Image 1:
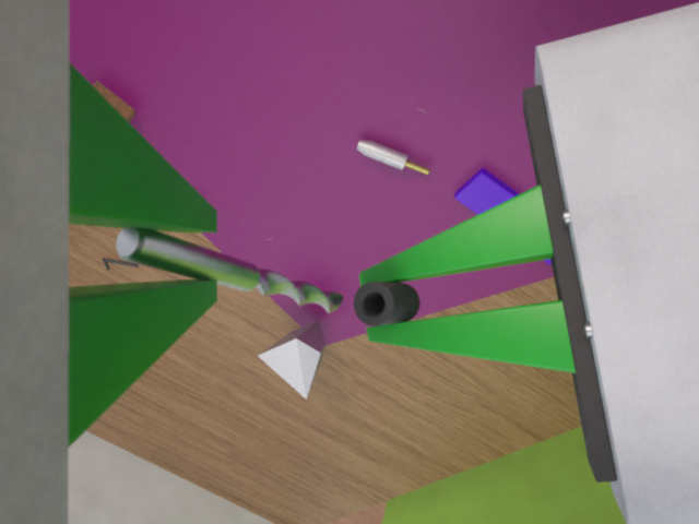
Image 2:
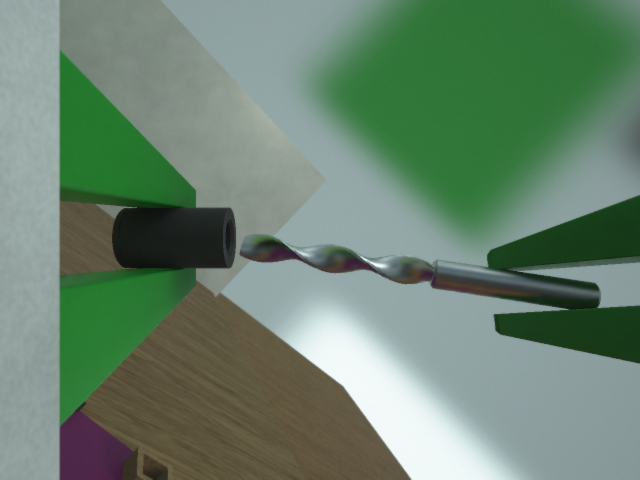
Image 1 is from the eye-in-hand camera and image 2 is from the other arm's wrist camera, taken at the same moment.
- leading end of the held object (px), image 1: x=335, y=303
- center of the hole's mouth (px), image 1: x=373, y=303
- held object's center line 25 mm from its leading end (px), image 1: x=298, y=292
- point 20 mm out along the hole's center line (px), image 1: x=345, y=304
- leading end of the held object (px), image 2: x=243, y=245
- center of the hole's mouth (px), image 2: x=229, y=237
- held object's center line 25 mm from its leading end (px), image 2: x=336, y=259
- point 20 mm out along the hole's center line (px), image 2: x=313, y=237
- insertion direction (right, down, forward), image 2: [-1.00, 0.00, 0.05]
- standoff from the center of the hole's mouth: 1 mm
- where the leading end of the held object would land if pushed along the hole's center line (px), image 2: x=241, y=245
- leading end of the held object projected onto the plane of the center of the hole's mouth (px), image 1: x=336, y=303
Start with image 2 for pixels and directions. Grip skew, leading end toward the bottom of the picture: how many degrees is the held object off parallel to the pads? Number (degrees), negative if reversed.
-12
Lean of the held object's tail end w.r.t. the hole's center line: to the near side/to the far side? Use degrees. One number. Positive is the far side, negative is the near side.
-2
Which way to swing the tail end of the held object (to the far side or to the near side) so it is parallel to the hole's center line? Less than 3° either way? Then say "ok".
ok
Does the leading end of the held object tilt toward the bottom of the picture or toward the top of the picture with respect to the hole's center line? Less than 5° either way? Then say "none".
up
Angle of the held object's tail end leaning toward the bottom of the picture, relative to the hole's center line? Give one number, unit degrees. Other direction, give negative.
8
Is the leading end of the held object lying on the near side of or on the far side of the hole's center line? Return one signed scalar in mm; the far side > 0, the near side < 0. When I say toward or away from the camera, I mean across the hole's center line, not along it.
14
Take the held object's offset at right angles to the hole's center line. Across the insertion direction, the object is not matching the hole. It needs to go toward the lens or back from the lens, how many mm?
Toward the lens, 14 mm.
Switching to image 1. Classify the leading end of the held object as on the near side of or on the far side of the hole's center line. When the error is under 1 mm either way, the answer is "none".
far side
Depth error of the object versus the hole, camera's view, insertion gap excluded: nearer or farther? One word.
farther
